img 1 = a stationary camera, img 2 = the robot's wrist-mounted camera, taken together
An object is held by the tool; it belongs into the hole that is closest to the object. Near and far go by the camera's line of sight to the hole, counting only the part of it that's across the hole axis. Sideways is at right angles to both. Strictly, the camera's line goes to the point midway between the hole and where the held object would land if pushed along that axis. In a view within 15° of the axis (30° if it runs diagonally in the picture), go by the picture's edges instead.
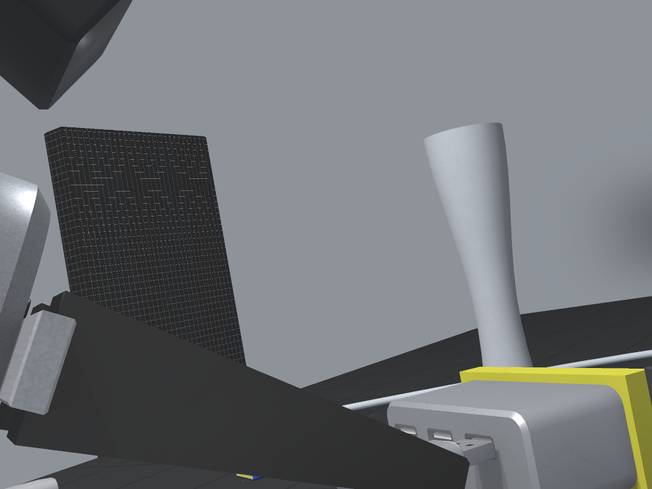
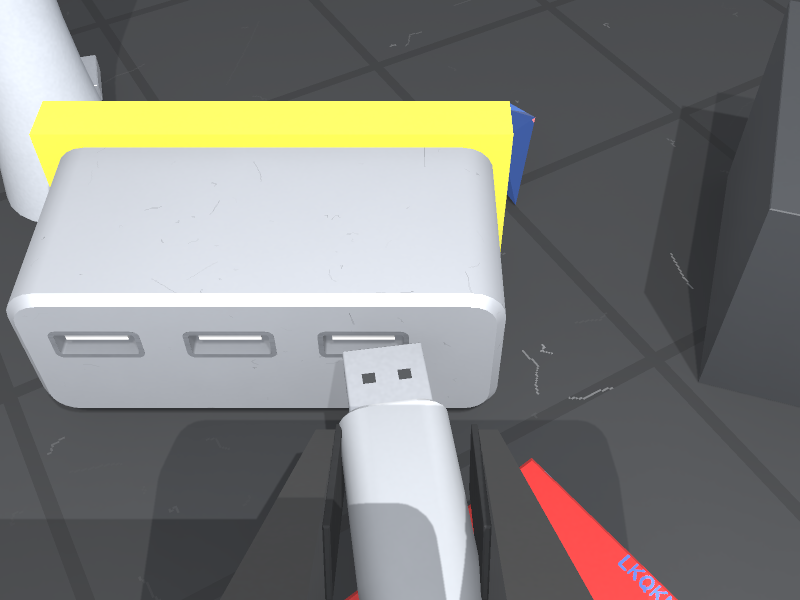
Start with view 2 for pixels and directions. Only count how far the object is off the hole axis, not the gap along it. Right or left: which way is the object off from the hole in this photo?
It's off to the right.
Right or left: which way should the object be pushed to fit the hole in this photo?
It should be pushed to the left.
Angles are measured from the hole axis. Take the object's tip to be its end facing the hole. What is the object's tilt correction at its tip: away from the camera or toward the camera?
The tip needs 2° toward the camera.
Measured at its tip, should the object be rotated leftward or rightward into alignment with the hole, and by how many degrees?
Rightward, 8°
